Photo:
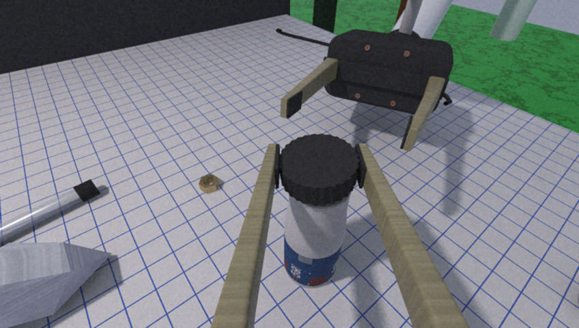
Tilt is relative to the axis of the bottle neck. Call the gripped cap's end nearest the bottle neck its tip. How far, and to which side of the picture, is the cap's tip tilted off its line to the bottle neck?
5° to the right
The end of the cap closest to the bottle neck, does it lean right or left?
It leans right.
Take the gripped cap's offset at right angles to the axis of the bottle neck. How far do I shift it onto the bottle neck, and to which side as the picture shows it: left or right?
1.8 mm to the right
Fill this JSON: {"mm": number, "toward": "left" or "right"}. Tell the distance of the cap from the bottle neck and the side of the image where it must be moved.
{"mm": 1.8, "toward": "right"}
